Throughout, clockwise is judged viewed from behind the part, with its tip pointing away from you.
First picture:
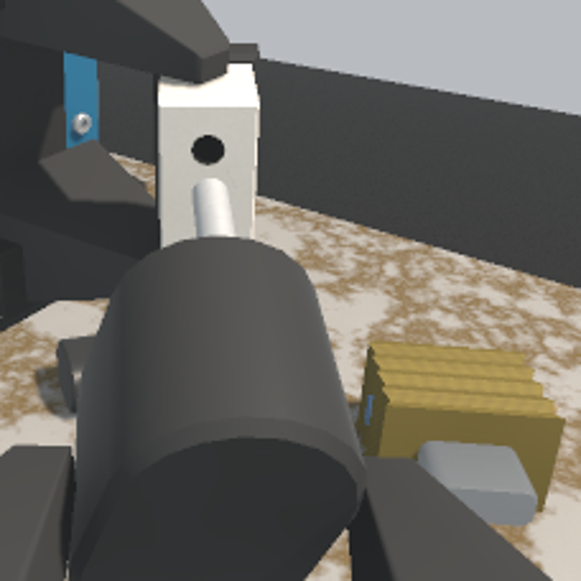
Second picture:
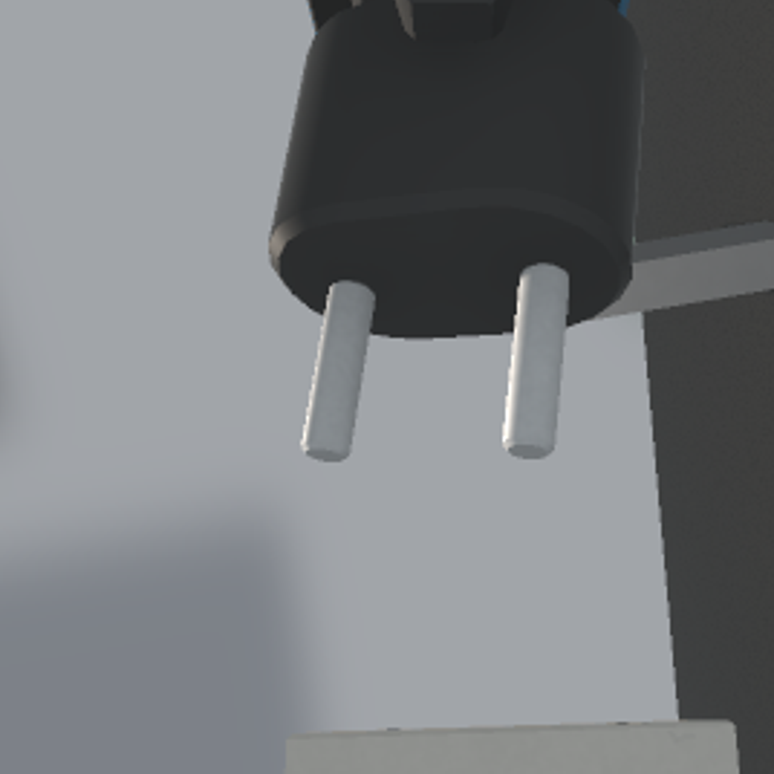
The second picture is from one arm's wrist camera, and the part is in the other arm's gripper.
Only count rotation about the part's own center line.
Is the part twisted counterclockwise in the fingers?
No
